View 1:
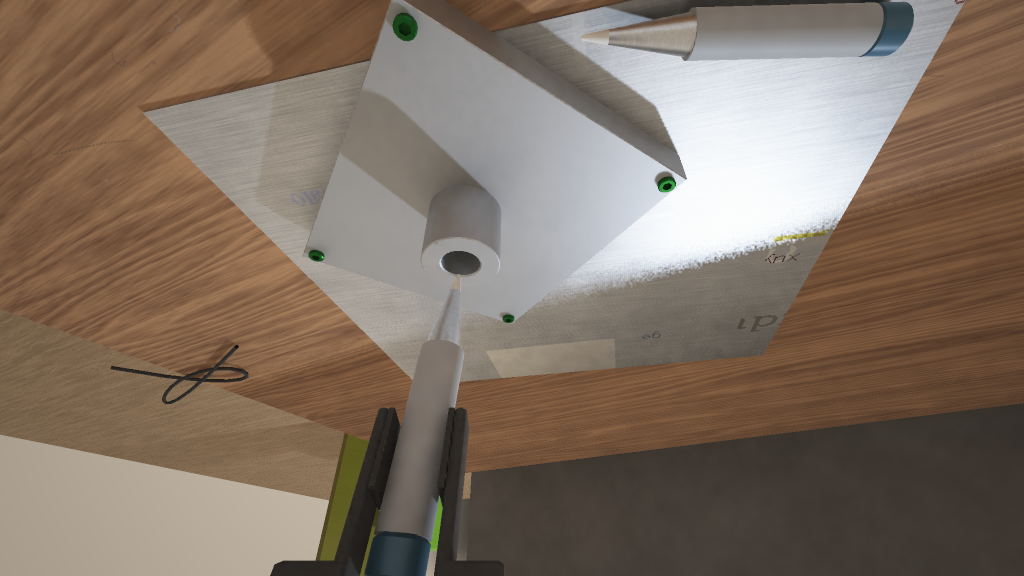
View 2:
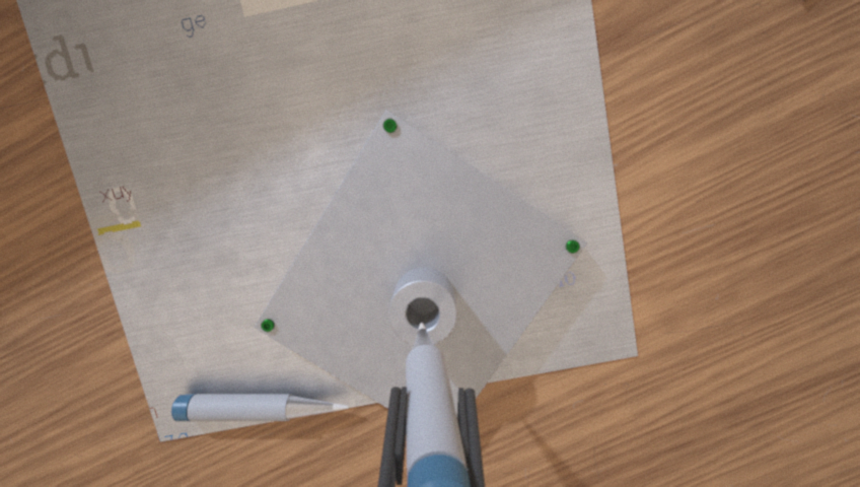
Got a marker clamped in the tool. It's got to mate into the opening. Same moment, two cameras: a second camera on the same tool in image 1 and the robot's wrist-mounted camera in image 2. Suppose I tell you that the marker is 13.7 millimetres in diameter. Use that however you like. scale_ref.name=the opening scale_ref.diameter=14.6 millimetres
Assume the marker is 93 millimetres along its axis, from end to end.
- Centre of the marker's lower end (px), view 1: (458, 275)
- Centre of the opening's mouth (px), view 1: (460, 264)
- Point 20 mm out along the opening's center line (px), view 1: (456, 309)
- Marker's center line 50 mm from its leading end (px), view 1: (431, 405)
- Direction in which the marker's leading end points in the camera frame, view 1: [0.08, -0.77, 0.63]
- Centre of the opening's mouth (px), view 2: (422, 314)
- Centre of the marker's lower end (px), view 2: (421, 324)
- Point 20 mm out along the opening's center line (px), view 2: (421, 331)
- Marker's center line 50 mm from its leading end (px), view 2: (428, 393)
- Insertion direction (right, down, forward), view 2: [0.01, -0.16, 0.99]
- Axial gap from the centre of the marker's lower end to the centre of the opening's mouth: 7 mm
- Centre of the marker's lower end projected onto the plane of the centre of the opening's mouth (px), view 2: (422, 319)
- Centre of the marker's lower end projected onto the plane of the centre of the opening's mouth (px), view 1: (460, 260)
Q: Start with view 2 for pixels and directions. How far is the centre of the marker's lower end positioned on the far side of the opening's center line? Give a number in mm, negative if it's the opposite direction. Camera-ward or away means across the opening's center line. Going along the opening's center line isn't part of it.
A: +2
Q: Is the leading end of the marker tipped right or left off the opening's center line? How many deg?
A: Left, 4.6°
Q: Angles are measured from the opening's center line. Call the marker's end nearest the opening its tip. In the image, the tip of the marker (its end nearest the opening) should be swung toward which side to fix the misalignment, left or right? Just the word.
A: right
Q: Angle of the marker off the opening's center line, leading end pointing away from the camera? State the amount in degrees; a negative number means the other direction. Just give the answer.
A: -3.7
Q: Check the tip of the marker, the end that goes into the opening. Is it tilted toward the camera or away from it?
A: Toward the camera
